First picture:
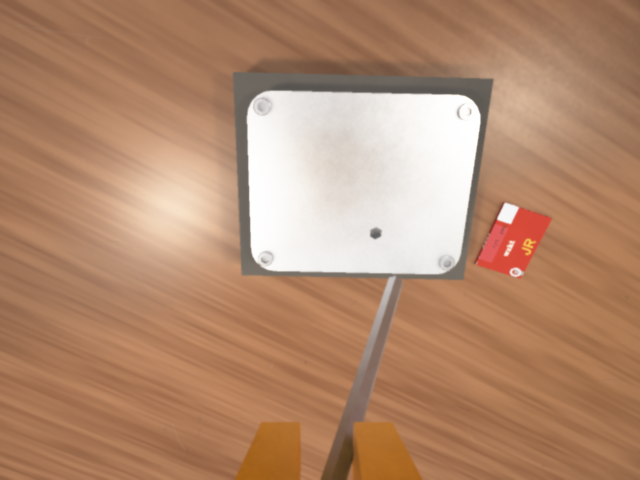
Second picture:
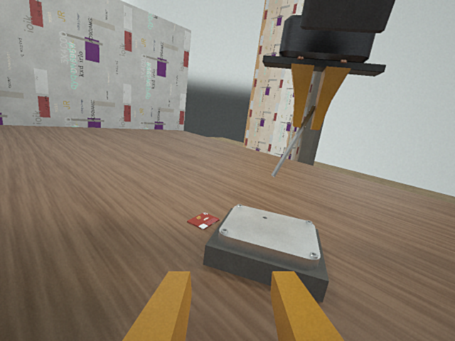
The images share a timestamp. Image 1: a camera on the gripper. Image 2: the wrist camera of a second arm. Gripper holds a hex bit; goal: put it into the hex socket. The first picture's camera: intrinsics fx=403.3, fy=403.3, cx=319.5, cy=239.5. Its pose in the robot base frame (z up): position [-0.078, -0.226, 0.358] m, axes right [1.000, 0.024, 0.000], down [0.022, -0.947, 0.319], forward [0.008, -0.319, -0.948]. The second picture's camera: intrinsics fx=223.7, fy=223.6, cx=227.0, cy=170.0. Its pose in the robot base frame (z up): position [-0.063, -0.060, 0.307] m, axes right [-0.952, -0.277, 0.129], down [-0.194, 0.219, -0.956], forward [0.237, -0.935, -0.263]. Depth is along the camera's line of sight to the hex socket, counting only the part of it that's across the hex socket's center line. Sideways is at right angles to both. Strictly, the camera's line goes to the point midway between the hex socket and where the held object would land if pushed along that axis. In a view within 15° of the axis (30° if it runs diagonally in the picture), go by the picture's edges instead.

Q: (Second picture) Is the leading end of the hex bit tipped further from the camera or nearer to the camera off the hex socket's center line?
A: Nearer
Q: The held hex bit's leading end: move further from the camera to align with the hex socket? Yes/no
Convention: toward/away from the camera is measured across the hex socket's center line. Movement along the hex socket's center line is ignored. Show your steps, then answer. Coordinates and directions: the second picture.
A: The second picture: leading end at x=272, y=176, hex socket at x=264, y=217
The first picture: leading end at x=395, y=281, hex socket at x=375, y=233
Let g be the gap along the axis, d the offset away from the second picture's camera, and s the offset to the right in the second picture
s ≈ -0.1 mm
In the second picture it looks 40.5 mm out along the axis: 0.9 g + 0.43 d = 40.5
In the first picture it looks 15.3 mm out along the axis: 0.33 g + 0.86 d - 0.38 s = 15.3
Solving: g = 44.7 mm, d = 0.6 mm
So: No
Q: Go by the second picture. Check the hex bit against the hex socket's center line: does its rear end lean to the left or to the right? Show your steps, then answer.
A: Leading end at x=272, y=176
50 mm back along its center line: x=299, y=130
If it were straight, that would be at x=282, y=124
The difference has a component of 18.5 px to the right
At about 1.1 px/mm, that's 18.5 / 1.1 = 16.8 mm
Its rear end leans asin(16.8 / 50) = 20° that way, so its leading end points to the left
So: Right
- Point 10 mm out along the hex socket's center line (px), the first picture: x=379, y=241
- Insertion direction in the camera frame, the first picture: [0.00, -0.32, 0.95]
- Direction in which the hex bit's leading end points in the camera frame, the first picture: [0.33, -0.50, 0.80]
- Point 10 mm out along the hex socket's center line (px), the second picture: x=266, y=208
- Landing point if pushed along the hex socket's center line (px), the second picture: x=264, y=217
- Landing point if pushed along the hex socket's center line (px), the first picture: x=375, y=234
